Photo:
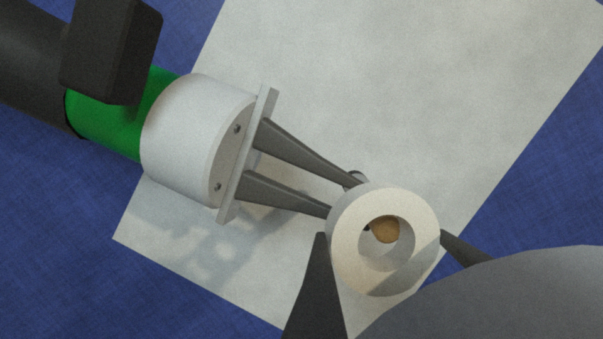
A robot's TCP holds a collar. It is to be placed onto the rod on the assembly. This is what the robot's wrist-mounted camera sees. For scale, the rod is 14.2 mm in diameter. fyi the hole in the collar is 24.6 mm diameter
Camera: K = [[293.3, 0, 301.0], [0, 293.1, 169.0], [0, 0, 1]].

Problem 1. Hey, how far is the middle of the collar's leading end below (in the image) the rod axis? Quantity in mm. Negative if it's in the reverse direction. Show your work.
Leading end at (374, 231), rod at (389, 231)
Gap along the axis ≈ 5.7 mm
Pushed straight on, it lands at (371, 226)
Its miss has a component of 4.7 px toward the top of the picture
Scale that way ≈ 1.97 px/mm
Offset = 4.7 / 1.97 = 2.4 mm
So: -2.4

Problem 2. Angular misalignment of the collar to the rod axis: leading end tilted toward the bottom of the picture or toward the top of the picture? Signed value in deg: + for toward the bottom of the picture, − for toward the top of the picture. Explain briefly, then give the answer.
Leading end at (374, 231)
10 mm back along its center line: (382, 239)
If it were straight, that would be at (380, 241)
The difference has a component of 1.6 px toward the top of the picture
At about 2.2 px/mm, that's 1.6 / 2.2 = 0.7 mm
Its rear end leans asin(0.7 / 10) = 4° that way, so its leading end points toward the bottom of the picture
So: 4
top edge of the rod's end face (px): (389, 220)
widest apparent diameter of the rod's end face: 23 px
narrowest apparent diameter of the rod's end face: 21 px
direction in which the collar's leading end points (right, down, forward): [-0.12, -0.14, 0.98]
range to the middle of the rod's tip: 14.9 cm
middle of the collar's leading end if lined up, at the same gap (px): (392, 236)
